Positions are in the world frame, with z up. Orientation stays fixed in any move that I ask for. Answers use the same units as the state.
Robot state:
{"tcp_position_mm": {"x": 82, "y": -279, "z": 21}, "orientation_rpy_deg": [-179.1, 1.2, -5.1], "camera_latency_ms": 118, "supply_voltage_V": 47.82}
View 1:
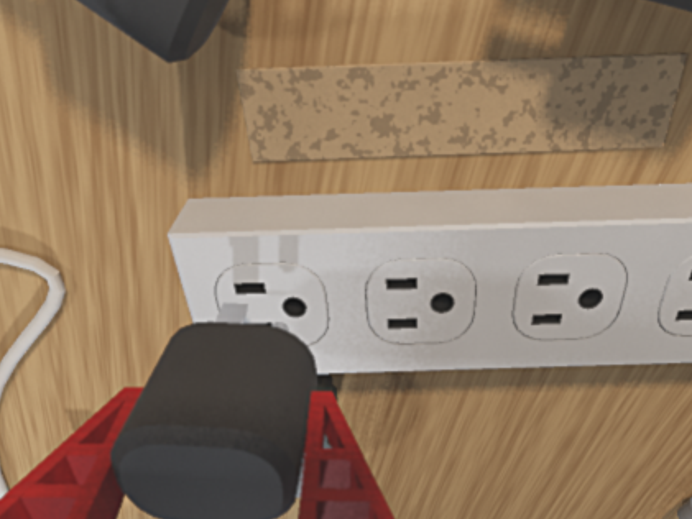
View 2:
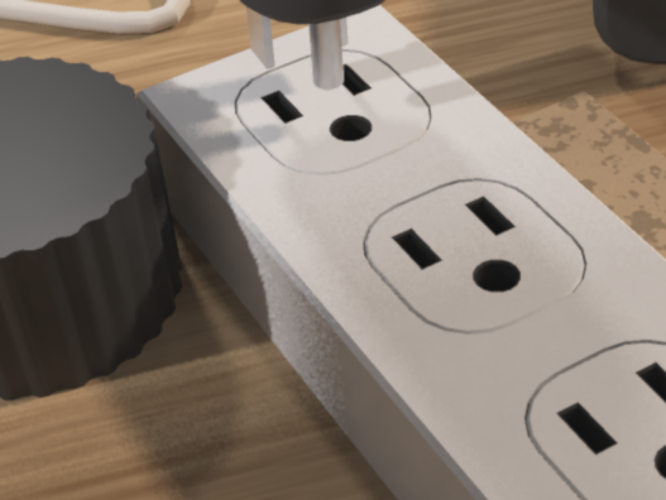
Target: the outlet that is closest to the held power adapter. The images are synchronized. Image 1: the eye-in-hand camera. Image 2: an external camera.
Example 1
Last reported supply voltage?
47.82 V
